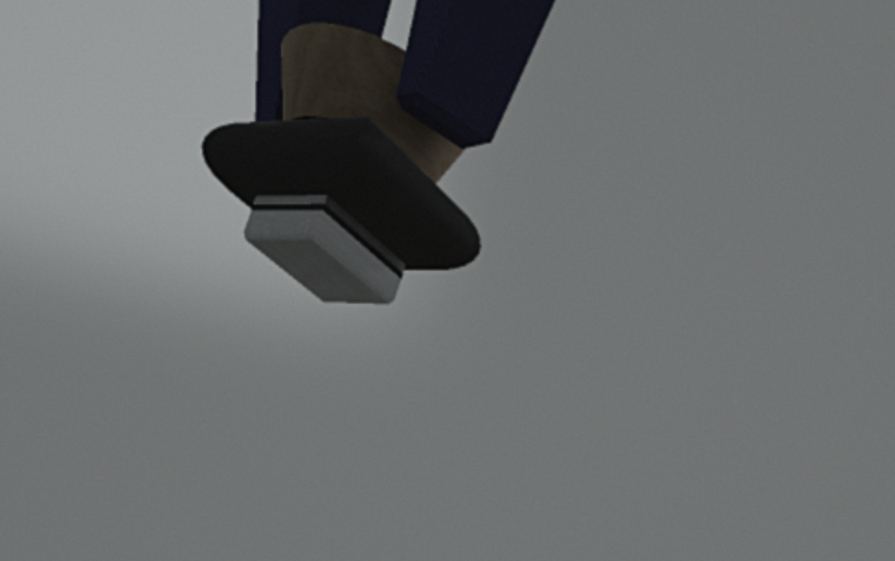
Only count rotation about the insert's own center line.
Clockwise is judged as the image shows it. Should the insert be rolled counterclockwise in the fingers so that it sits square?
yes

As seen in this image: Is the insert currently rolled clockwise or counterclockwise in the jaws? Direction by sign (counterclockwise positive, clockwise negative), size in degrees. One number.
-10

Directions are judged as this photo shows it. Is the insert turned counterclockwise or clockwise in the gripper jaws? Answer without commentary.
clockwise

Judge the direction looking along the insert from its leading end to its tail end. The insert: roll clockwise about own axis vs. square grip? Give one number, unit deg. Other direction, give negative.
10
